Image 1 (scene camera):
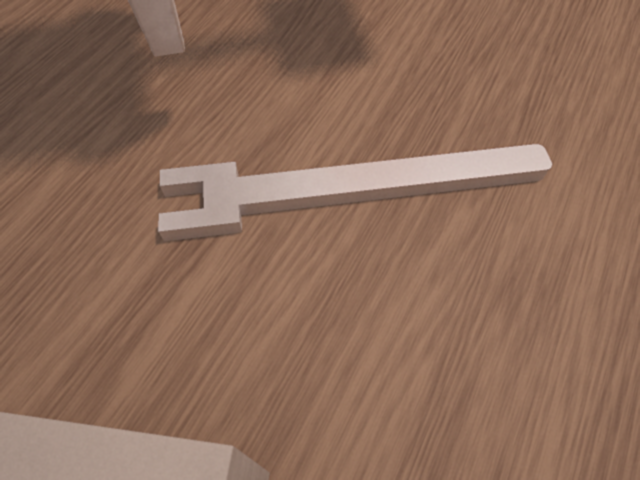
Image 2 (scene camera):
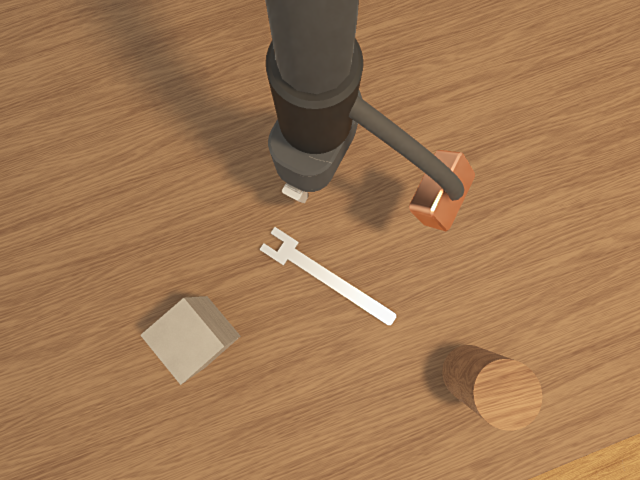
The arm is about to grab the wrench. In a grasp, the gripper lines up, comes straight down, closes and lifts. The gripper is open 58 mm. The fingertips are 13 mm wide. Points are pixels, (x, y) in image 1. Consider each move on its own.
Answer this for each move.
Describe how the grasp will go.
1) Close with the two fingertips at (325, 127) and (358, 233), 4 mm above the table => It's held firmly, and lifts cleanly.
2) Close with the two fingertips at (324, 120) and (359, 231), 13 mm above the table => The fingers miss it, and close on air.
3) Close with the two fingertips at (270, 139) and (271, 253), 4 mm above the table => It's held firmly, and lifts cleanly.
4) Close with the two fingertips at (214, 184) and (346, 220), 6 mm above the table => A finger hits the wrench on the way in.
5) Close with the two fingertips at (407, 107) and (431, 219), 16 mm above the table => The fingers miss it, and close on air.
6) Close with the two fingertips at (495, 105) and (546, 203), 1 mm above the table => The body of the gripper hits the cylinder on the way in.
